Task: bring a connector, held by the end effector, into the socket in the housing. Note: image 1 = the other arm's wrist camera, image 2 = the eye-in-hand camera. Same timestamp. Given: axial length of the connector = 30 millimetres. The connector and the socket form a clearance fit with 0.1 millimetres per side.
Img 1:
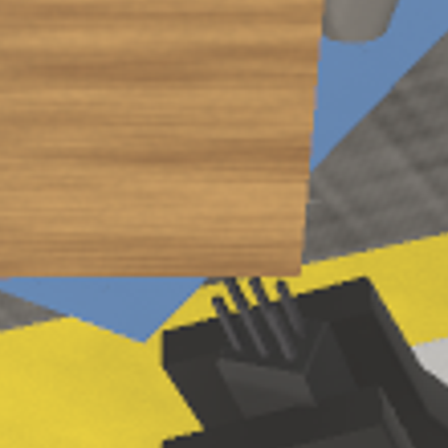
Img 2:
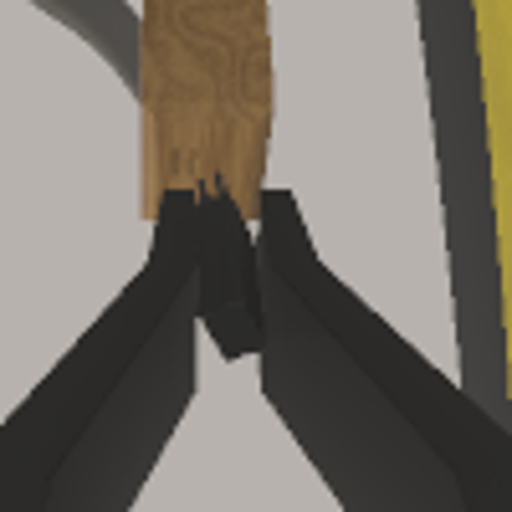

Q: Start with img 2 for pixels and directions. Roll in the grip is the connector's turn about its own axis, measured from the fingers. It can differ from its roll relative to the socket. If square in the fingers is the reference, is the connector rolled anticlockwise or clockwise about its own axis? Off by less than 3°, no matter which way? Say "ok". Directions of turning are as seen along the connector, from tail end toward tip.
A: Anticlockwise
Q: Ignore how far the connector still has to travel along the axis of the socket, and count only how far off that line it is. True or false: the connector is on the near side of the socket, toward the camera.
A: True
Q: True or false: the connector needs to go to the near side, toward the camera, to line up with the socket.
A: False
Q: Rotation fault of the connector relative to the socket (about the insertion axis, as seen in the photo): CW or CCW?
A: CCW
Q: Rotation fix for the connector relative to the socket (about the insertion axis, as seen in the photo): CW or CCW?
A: CW
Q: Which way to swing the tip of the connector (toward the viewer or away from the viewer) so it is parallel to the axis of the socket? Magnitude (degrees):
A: Toward, 19°
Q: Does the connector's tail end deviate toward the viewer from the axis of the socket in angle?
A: Yes
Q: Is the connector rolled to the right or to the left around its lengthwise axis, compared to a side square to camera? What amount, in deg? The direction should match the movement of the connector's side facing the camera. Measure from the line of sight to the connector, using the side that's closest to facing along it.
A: Can't tell exactly from this view: somewhere between 39° left and 12° right. I'd look again from closer, or from another side.
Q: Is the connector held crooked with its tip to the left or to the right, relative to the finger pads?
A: Left
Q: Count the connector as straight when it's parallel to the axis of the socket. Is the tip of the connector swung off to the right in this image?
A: No.
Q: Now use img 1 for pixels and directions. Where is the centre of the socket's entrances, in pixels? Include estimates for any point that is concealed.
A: [143, 235]
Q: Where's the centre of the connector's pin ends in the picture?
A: [248, 290]
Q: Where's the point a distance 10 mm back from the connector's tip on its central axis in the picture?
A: [280, 358]
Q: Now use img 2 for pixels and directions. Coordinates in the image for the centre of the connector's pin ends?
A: [216, 191]
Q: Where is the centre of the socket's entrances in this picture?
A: [183, 163]
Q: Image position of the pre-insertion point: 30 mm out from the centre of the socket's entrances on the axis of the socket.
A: [186, 337]
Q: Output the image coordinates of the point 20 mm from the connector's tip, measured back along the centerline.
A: [228, 281]
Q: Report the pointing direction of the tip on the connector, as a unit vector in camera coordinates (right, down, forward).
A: [-0.04, -0.51, 0.86]
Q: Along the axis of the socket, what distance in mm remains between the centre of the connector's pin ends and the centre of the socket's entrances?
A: 12 mm
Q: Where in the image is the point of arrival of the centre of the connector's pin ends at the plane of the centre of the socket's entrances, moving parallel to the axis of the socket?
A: [214, 126]
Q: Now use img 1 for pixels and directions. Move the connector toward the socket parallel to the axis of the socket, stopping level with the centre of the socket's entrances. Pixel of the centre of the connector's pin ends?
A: [254, 196]
